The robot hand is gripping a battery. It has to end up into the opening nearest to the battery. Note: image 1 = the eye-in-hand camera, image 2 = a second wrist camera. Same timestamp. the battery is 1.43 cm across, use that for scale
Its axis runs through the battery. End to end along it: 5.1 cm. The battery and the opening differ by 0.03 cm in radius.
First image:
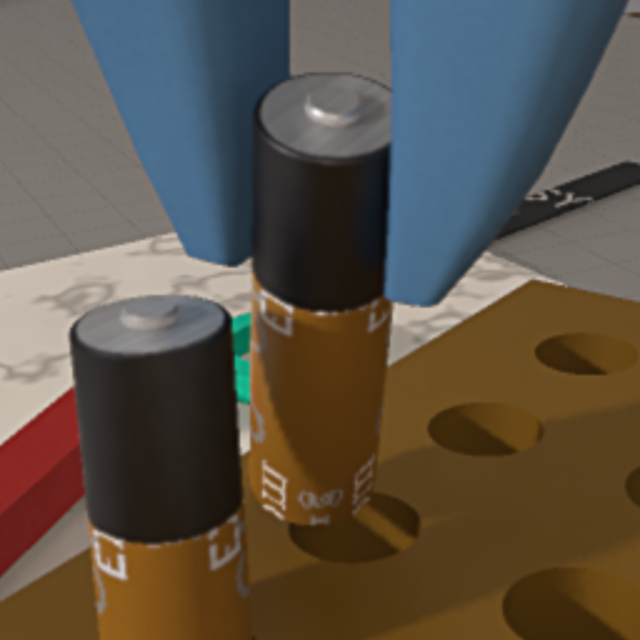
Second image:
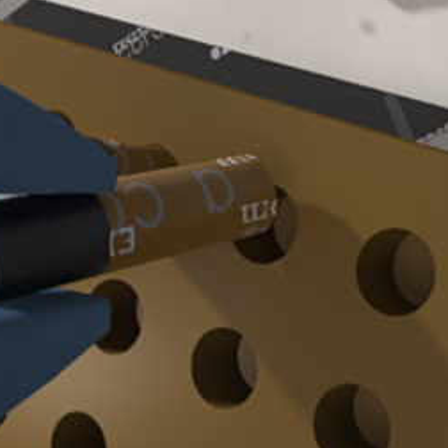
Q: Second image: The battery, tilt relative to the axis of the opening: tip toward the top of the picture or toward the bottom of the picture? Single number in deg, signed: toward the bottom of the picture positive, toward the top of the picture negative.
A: -13

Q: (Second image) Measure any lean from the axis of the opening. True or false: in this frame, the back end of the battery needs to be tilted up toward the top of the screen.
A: True

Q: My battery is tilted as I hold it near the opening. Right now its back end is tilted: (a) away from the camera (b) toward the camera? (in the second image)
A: a

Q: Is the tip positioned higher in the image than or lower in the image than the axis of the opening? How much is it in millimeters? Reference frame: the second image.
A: Higher, 5.2 mm
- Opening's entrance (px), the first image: [354, 525]
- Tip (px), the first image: [312, 475]
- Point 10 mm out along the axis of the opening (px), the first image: [351, 445]
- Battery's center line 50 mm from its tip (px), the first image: [333, 112]
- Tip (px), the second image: [251, 193]
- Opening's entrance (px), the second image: [262, 223]
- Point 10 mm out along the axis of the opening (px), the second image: [231, 223]
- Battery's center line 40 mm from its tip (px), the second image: [36, 242]
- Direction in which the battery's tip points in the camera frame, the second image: [0.68, -0.15, 0.72]
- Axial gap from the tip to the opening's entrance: 5.0 mm
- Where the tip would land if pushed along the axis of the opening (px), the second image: [267, 194]
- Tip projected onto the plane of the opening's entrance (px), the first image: [314, 514]

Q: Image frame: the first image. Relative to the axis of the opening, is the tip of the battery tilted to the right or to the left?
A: Left

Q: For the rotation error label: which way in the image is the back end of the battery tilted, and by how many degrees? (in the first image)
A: Right, 4°
